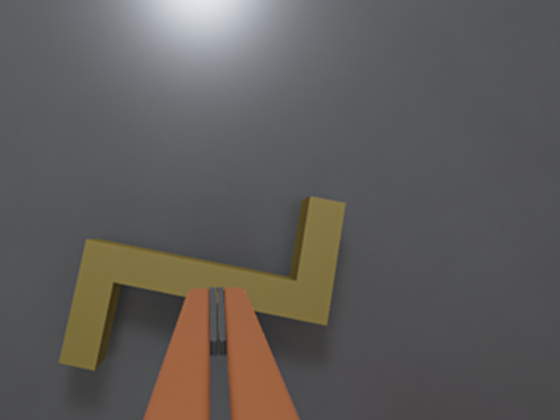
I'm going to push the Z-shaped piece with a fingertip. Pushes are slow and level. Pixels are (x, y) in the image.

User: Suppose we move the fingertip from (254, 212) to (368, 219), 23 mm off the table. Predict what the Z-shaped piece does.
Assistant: It slides, and turns clockwise by about 15° (seen from above).
